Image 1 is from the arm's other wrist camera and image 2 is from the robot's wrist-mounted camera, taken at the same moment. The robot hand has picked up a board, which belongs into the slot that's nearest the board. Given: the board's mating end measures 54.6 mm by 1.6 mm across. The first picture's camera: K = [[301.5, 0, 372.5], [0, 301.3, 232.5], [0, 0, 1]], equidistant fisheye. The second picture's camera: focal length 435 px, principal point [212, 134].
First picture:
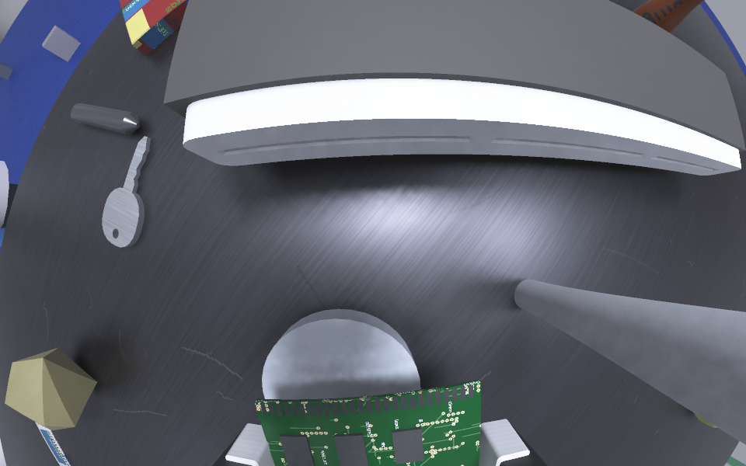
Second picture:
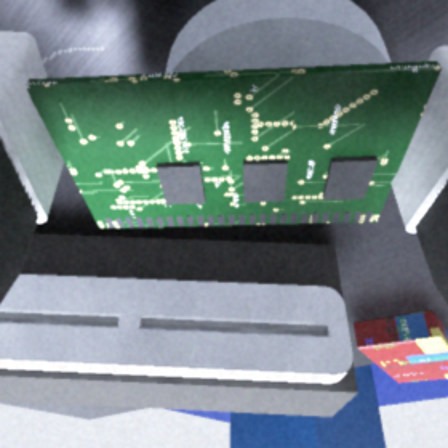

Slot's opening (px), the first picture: [343, 141]
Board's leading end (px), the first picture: [365, 397]
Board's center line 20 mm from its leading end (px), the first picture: [375, 458]
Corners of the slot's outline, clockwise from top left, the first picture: [219, 151], [472, 137], [468, 141], [225, 154]
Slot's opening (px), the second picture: [233, 326]
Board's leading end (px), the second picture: [235, 221]
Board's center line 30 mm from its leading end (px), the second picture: [229, 118]
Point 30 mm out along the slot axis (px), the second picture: [238, 284]
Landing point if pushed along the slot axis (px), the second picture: [227, 322]
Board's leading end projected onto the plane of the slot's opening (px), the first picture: [351, 141]
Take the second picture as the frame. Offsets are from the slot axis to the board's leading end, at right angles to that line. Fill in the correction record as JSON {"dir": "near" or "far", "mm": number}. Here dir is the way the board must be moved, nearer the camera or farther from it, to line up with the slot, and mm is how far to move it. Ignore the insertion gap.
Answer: {"dir": "near", "mm": 0.7}
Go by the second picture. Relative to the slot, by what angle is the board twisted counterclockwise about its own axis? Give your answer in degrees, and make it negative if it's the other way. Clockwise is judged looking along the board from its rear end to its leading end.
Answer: 2
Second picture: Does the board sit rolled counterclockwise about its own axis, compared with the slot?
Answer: Yes
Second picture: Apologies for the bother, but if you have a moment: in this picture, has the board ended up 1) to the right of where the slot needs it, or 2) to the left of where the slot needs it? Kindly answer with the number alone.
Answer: 2
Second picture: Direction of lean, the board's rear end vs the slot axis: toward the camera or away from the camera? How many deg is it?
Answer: Toward, 1 deg
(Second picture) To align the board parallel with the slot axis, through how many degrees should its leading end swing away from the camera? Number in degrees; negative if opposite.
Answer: -1
